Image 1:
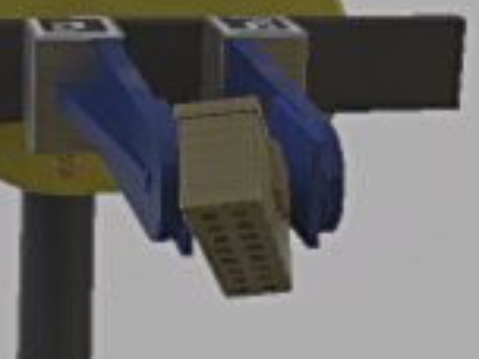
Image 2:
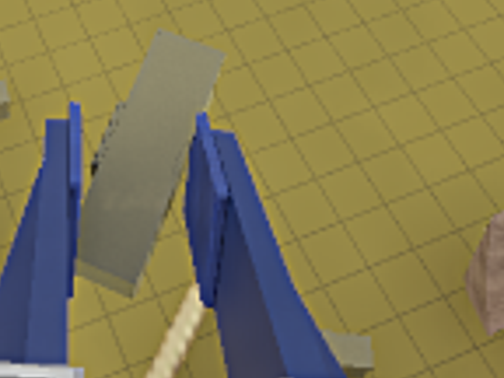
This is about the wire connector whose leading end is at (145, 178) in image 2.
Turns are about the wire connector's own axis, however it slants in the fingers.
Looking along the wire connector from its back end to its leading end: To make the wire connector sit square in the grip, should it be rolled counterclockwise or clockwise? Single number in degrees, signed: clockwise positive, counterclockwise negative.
-21

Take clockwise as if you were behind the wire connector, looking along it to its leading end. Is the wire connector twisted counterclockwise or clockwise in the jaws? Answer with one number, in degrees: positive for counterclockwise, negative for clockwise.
-21

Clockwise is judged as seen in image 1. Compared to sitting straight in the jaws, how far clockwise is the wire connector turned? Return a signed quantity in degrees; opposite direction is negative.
-21
